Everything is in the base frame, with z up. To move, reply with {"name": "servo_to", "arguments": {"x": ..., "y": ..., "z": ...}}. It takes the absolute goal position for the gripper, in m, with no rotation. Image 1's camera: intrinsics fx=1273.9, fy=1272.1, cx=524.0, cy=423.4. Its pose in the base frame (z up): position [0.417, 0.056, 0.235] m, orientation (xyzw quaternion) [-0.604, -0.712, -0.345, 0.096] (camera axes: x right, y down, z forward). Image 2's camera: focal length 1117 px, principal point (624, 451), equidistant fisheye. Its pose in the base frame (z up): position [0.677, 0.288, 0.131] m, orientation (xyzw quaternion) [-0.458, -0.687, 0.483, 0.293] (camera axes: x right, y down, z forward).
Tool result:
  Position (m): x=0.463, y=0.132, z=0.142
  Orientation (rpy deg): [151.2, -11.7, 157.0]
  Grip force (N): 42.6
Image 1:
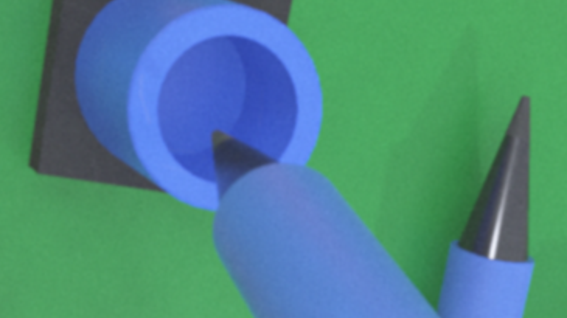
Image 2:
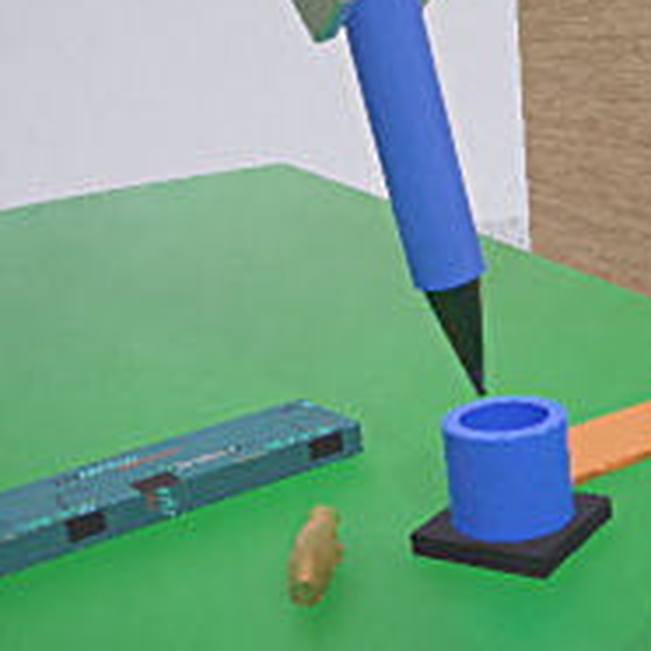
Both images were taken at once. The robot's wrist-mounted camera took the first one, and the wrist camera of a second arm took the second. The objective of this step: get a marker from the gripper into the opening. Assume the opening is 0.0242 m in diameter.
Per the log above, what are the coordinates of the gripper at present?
x=0.463, y=0.132, z=0.142

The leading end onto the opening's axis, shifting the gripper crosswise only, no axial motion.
{"name": "servo_to", "arguments": {"x": 0.460, "y": 0.136, "z": 0.142}}
